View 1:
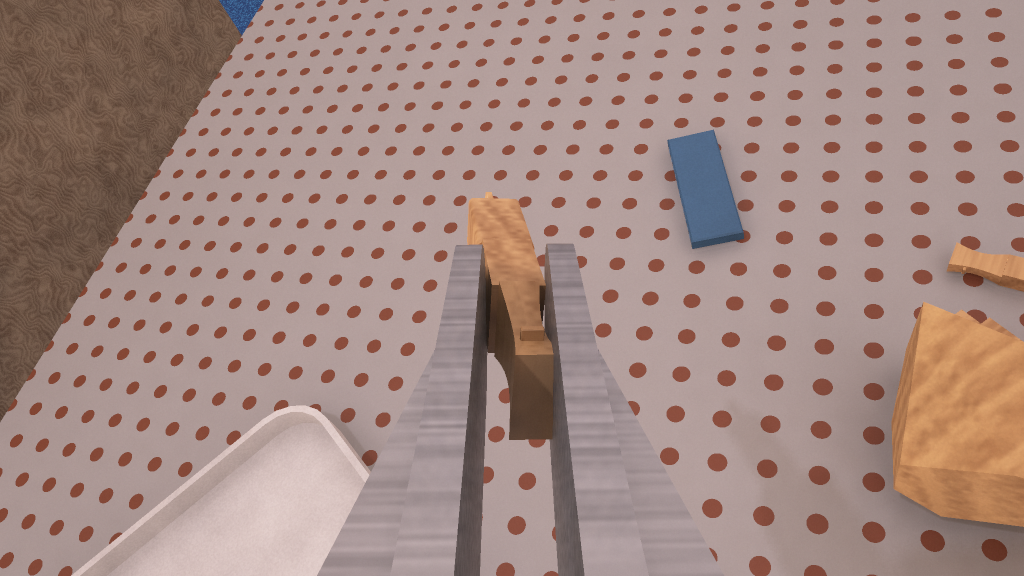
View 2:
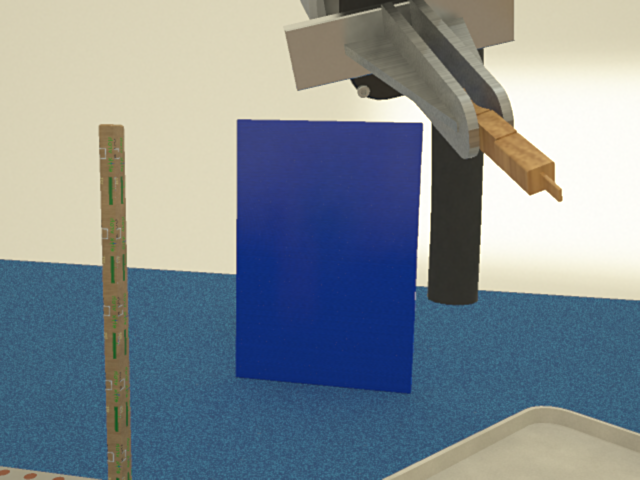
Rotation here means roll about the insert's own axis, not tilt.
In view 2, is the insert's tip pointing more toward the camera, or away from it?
Toward
